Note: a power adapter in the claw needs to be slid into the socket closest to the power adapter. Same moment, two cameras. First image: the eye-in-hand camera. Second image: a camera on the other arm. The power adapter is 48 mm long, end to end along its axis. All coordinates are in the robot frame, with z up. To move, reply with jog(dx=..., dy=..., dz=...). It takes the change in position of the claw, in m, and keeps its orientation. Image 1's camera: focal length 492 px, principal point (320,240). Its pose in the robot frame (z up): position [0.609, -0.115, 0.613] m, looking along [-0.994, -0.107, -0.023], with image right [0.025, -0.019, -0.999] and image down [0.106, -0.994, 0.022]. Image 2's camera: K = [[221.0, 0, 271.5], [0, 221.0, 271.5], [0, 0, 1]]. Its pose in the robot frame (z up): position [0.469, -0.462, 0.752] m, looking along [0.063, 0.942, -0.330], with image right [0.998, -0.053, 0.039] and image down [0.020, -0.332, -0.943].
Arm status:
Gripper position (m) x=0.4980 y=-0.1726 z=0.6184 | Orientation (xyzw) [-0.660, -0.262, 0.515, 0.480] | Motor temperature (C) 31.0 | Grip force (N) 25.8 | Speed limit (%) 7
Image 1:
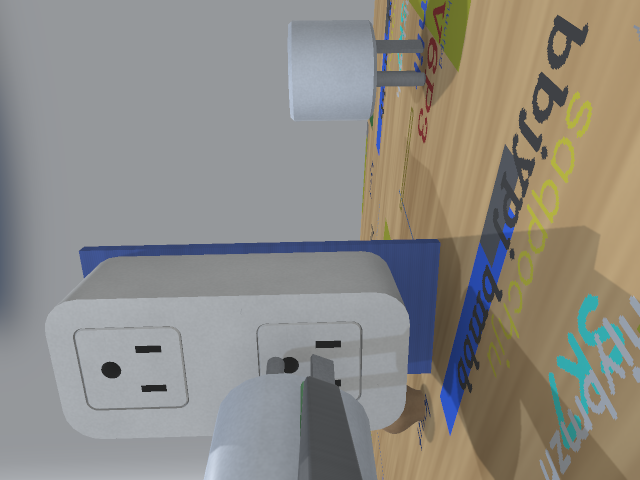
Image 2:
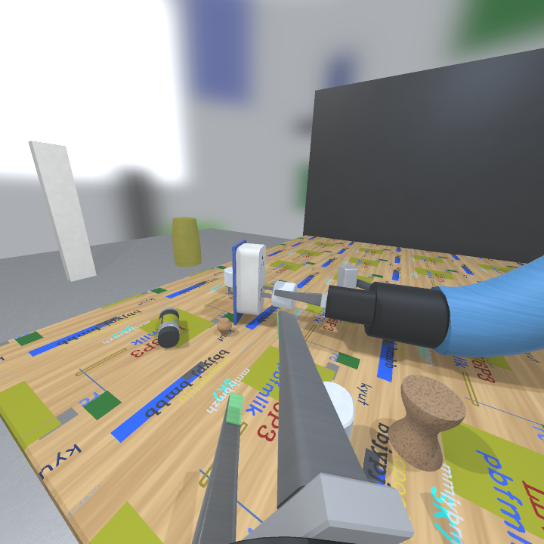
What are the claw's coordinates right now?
x=0.4980 y=-0.1726 z=0.6184
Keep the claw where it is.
jog(dx=0.0000, dy=0.0000, dz=0.0000)
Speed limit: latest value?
7%
